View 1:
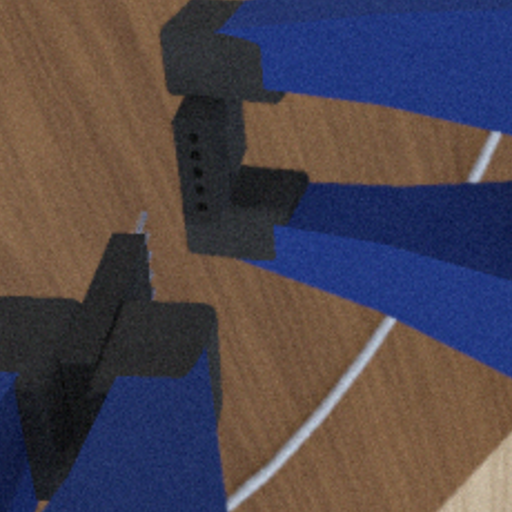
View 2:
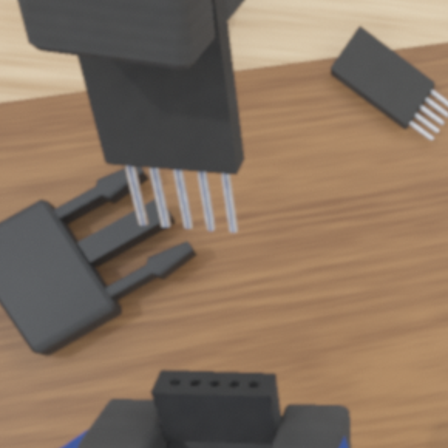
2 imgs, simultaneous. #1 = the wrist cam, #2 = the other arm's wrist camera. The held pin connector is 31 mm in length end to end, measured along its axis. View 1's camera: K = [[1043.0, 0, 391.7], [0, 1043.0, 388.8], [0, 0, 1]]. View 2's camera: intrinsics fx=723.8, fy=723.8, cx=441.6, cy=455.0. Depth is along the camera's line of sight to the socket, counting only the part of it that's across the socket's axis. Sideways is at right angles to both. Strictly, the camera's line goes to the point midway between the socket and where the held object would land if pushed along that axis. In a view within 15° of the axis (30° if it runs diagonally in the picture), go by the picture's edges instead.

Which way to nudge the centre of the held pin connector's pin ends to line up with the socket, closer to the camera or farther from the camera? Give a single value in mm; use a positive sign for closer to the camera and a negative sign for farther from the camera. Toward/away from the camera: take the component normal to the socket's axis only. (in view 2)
1.8
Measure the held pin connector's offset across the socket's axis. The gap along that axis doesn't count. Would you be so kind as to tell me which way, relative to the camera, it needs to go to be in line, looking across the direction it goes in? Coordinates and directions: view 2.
Toward the camera
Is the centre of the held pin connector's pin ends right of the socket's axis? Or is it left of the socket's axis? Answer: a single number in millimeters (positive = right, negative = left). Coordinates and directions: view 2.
0.6
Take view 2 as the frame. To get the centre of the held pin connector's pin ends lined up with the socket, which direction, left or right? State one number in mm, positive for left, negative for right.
0.6
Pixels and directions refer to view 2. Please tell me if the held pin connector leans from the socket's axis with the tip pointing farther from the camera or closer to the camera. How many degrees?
Farther, 3.0°
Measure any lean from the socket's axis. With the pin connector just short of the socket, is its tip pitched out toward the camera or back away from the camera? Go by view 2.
Back away from the camera
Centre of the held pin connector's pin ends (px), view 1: x=147, y=253
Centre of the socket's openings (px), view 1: x=197, y=173
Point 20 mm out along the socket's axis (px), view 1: x=165, y=251
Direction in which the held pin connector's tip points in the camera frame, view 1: [0.00, -0.61, 0.80]
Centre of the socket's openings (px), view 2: x=214, y=382
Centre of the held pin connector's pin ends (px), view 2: x=188, y=226
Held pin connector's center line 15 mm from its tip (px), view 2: x=162, y=86
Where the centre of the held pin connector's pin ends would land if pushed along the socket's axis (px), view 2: x=218, y=374
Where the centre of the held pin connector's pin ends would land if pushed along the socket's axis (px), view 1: x=182, y=172
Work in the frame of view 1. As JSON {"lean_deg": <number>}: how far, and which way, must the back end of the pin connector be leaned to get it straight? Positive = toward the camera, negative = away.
{"lean_deg": -2.5}
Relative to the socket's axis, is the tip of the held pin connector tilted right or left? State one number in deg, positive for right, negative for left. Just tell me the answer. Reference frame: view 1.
-1.8
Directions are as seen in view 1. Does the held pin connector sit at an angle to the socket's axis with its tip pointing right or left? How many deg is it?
Left, 1.8°
